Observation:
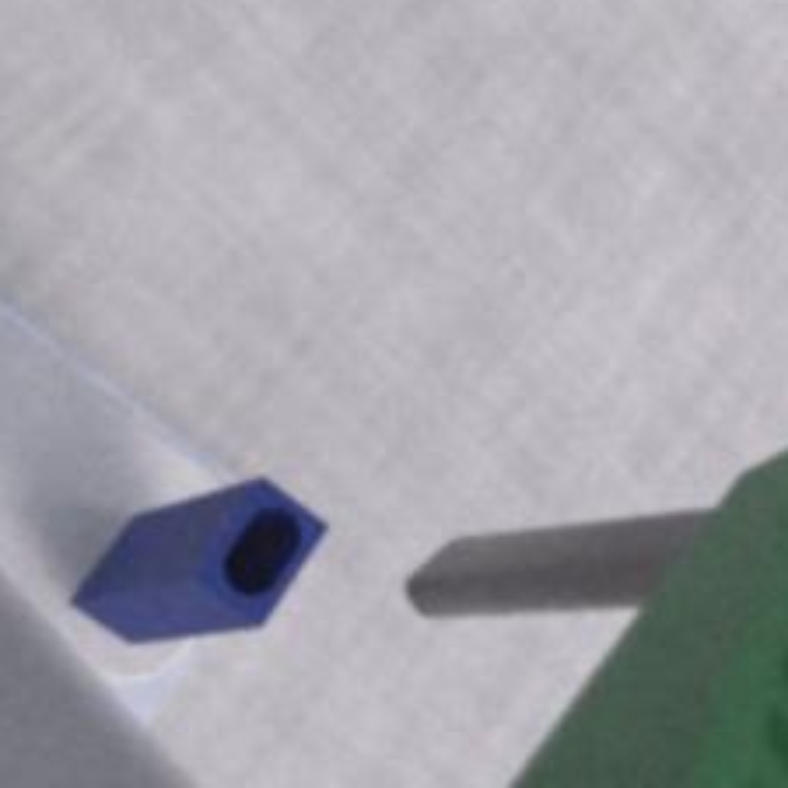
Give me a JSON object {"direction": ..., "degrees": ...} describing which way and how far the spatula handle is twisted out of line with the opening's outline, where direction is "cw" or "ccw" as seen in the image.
{"direction": "cw", "degrees": 14}
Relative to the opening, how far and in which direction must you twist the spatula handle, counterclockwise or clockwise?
Twist it 14° counterclockwise.
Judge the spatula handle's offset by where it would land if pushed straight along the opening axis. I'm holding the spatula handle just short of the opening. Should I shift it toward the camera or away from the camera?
I should shift it toward the camera.
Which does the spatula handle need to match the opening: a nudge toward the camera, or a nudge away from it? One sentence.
It needs a nudge toward the camera.
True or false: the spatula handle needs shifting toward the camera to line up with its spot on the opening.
True
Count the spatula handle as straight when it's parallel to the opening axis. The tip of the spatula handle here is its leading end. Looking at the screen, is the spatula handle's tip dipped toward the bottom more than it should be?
No
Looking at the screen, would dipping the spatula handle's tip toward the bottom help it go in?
Yes
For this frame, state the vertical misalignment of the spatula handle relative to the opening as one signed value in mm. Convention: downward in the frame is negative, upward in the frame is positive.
-6.1 mm
